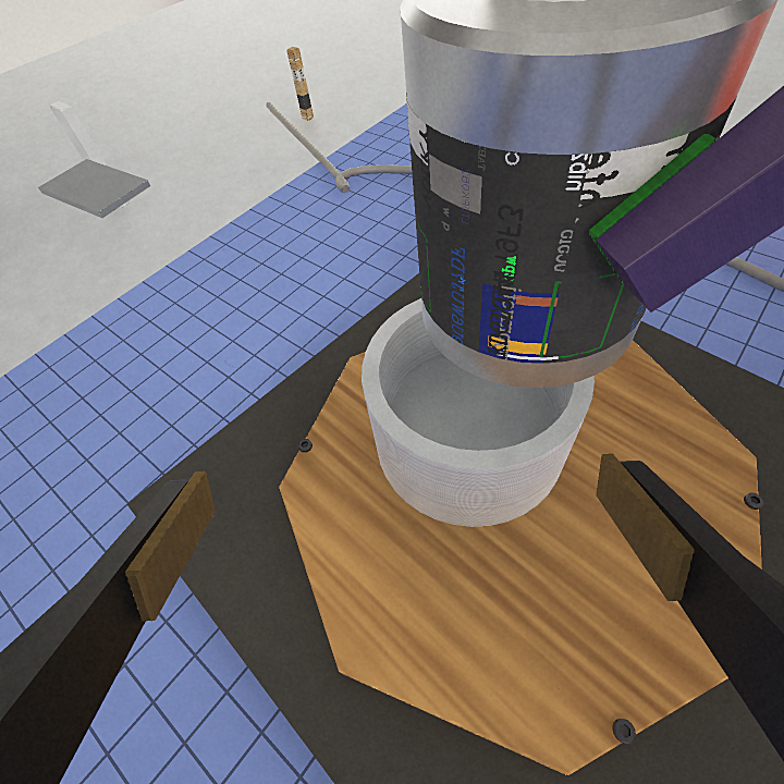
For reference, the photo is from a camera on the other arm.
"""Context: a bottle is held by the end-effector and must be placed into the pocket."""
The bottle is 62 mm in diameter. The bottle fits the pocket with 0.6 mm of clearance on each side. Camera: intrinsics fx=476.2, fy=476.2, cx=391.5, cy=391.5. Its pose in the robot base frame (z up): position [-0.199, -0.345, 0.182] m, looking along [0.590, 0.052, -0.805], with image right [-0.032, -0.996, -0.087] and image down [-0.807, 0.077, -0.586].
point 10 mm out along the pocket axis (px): [475, 345]
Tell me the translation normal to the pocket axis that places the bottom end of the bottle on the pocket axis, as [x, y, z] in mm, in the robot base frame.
[-5.5, 15.1, 0.0]
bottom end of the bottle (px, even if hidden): [524, 310]
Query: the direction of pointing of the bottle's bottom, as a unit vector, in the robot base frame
[-0.02, -0.02, -1.00]
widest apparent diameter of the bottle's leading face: 198 px
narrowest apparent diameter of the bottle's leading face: 134 px
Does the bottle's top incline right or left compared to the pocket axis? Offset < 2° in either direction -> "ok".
ok
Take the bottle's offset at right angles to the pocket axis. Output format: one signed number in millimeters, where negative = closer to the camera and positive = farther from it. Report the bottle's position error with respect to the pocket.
9.2
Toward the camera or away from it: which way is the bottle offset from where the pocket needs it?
Away
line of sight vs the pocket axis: 39°
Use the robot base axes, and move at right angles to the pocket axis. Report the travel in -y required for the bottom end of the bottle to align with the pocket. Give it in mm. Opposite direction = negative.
-15.1
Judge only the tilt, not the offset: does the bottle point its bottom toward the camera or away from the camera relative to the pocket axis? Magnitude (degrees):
1° toward
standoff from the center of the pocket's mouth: 17.9 mm
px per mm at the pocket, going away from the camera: 2.4
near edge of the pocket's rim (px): [460, 448]
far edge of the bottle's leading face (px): [530, 251]
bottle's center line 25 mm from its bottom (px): [535, 240]
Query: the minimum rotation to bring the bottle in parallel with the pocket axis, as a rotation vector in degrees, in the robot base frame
[1, -1, 0]
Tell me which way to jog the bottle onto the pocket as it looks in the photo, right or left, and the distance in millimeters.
Left, 13.2 millimeters
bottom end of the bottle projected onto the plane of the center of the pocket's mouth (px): [517, 349]
